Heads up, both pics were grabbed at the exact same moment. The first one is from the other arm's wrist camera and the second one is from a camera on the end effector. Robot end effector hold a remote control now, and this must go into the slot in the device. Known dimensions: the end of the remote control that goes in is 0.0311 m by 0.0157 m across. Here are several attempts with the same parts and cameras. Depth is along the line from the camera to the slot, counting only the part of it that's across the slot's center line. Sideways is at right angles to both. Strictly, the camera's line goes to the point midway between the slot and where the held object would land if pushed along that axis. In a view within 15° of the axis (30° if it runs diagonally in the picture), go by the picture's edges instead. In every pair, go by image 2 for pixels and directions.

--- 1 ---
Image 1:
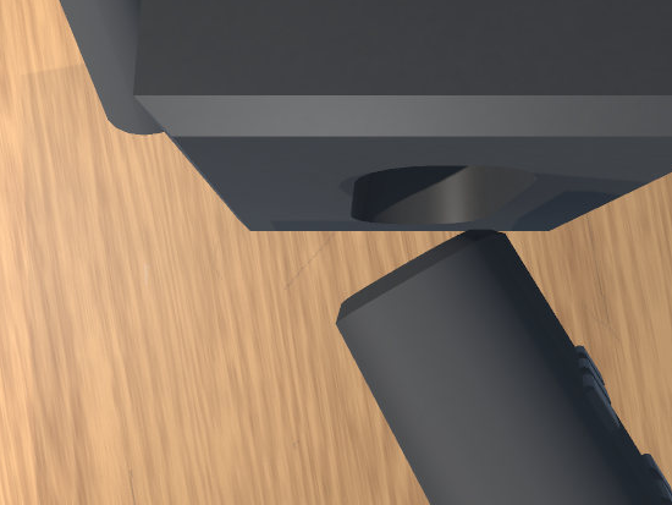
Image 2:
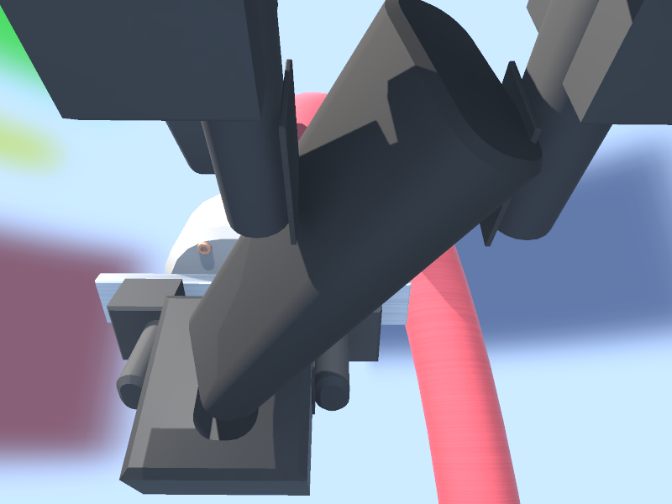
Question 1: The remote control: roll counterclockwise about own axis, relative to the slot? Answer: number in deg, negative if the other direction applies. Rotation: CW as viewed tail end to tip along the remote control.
+19.1

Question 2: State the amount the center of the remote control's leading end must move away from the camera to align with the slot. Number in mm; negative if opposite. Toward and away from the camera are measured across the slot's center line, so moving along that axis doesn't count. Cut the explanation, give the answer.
-2.5

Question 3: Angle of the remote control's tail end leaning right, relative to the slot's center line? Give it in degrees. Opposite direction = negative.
+25.2

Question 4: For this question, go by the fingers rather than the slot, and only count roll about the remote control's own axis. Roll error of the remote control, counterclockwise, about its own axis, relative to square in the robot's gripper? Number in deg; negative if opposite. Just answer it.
+19.5

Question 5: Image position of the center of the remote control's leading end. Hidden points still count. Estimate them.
x=222, y=360

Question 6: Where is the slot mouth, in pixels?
x=230, y=378

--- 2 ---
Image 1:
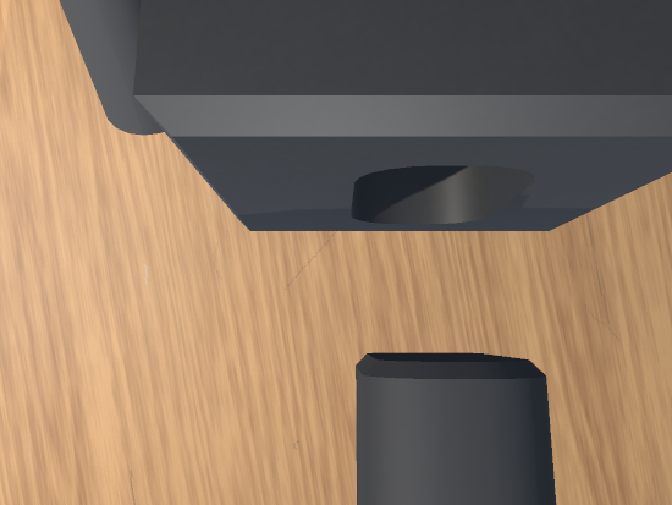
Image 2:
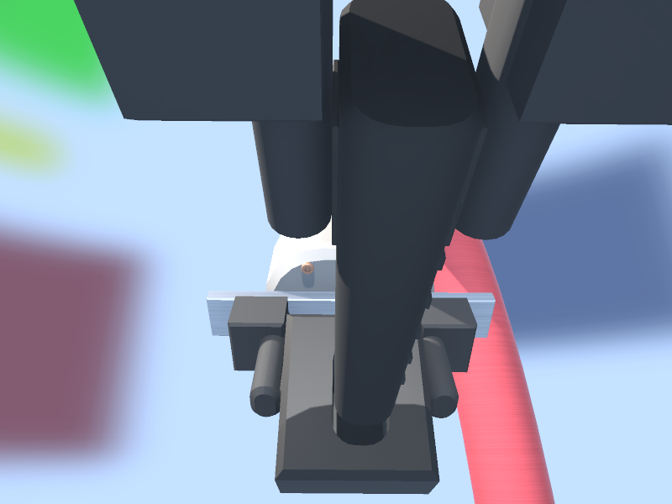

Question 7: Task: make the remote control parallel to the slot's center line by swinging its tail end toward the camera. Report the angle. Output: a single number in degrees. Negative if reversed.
0.0

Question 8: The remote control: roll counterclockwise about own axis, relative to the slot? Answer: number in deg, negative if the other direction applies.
0.0

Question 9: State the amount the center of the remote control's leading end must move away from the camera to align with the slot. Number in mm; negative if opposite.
0.0

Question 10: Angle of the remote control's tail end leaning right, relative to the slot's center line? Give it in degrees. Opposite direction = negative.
0.0

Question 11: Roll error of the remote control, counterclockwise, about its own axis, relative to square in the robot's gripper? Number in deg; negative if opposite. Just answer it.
0.0

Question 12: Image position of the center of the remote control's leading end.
x=362, y=369

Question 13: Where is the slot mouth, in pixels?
x=359, y=390

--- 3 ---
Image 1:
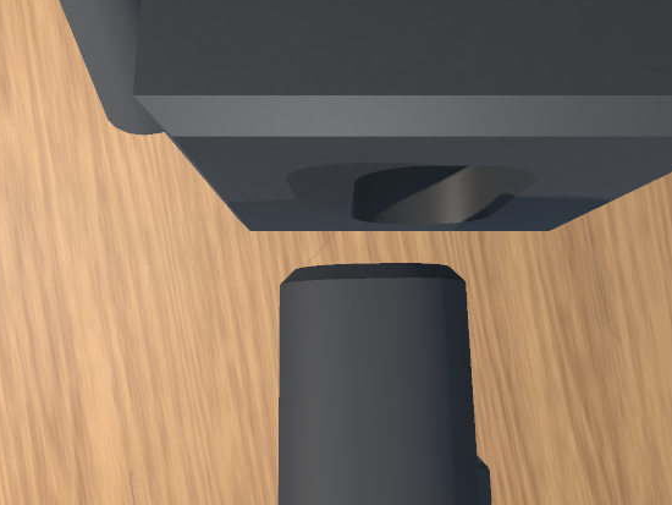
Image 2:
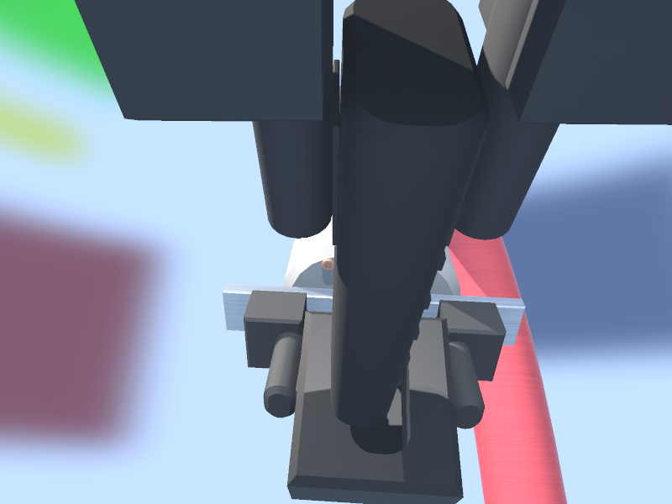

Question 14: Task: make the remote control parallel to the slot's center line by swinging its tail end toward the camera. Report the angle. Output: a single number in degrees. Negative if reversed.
+0.3

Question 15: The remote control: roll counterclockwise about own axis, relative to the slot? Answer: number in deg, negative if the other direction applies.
+3.0

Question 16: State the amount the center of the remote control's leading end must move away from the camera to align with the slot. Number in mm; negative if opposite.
-2.5

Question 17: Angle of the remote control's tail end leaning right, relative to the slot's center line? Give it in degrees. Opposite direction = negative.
+0.8

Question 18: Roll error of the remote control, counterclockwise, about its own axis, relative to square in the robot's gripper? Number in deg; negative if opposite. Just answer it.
0.0

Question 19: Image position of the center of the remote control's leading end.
x=359, y=370

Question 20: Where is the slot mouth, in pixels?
x=380, y=394

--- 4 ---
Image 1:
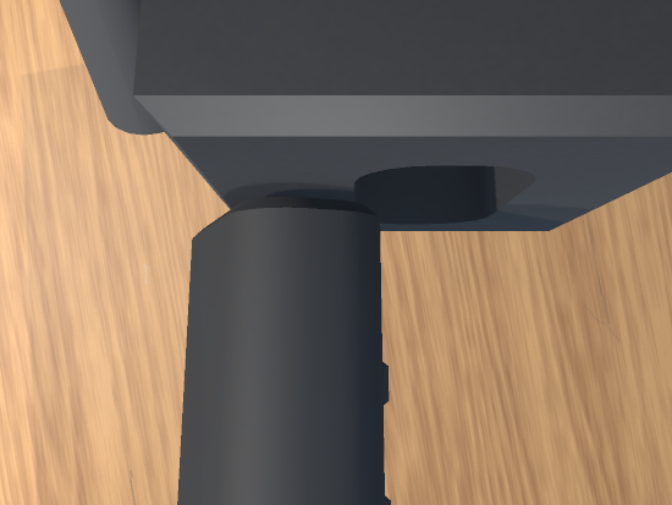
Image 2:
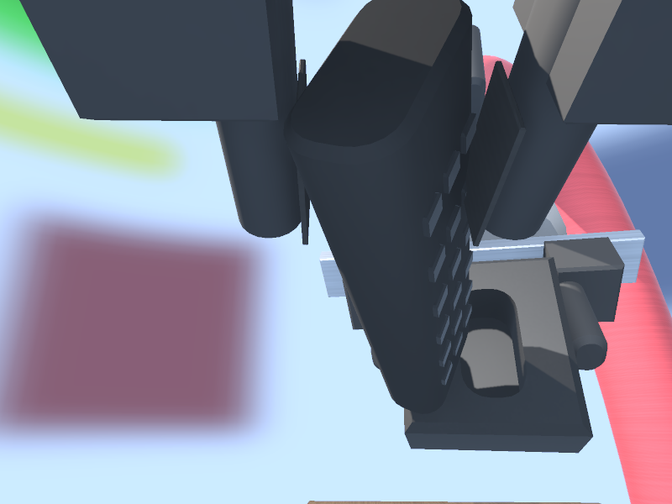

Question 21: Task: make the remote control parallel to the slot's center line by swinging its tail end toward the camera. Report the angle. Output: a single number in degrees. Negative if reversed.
0.0

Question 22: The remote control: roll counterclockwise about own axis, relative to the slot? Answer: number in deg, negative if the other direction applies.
-21.6

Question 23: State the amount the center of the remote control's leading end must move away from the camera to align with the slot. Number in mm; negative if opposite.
+6.4

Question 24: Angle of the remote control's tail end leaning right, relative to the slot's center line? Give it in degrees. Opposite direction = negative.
0.0

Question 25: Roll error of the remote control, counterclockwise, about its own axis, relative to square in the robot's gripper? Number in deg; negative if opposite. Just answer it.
-25.3

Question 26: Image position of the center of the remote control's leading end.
x=429, y=358

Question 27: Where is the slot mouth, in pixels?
x=489, y=339

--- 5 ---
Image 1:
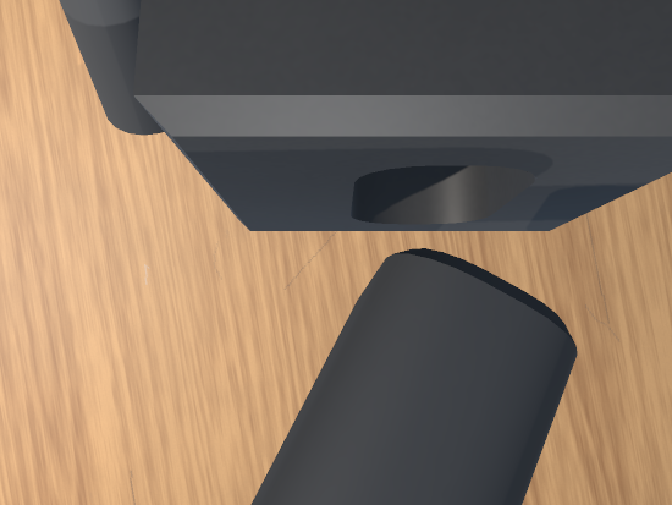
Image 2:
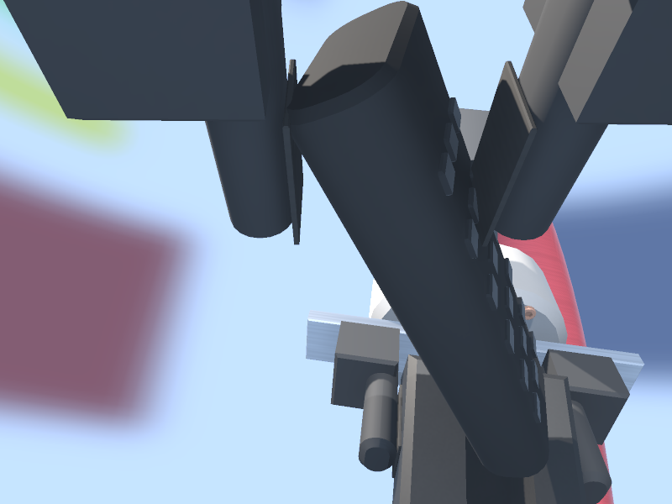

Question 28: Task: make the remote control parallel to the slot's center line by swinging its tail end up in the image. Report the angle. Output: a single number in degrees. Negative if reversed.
-13.1

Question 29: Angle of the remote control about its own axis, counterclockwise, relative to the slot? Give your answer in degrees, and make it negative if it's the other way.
-3.4

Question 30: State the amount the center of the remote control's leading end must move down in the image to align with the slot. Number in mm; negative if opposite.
+8.4

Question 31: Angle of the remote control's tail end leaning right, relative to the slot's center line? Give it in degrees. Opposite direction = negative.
-26.3

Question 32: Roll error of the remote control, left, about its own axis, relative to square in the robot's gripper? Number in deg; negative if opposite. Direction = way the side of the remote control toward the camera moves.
+15.0

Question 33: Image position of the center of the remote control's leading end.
x=512, y=414

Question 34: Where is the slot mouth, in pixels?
x=499, y=462

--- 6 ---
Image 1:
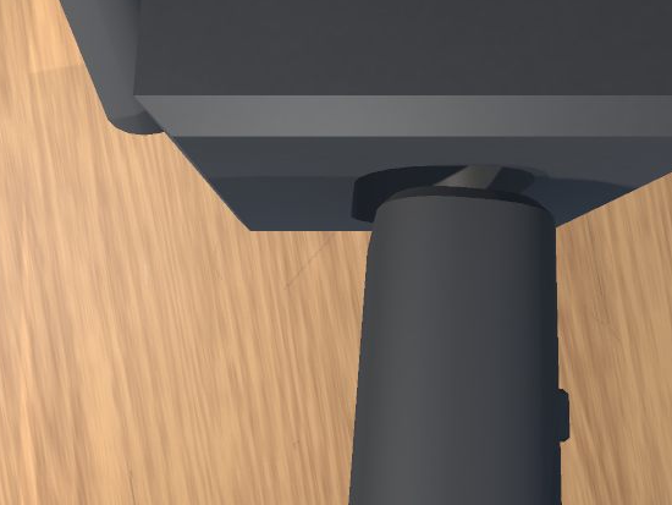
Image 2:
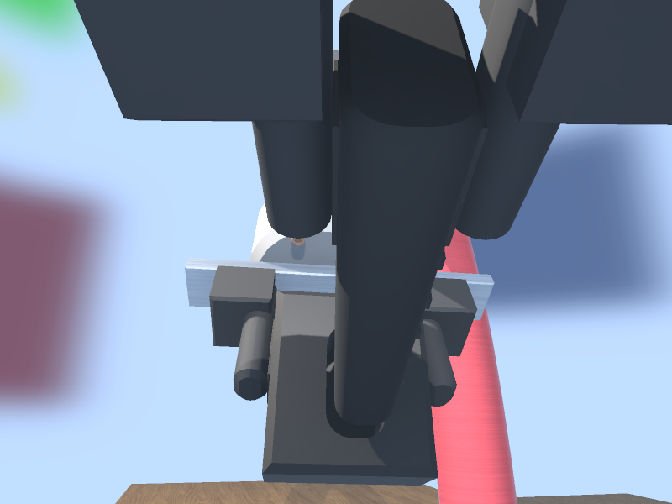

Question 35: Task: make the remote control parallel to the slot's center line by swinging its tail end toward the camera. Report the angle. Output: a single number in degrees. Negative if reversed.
+2.3

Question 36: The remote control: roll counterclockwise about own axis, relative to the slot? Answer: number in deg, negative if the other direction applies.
0.0

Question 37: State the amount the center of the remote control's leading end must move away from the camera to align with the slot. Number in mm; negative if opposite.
-2.0

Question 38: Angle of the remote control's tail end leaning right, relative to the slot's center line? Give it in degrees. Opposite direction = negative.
-6.7

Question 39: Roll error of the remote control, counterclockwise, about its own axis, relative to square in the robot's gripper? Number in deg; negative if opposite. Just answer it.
0.0

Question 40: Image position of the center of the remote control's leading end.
x=362, y=369

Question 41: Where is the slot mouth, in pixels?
x=356, y=377
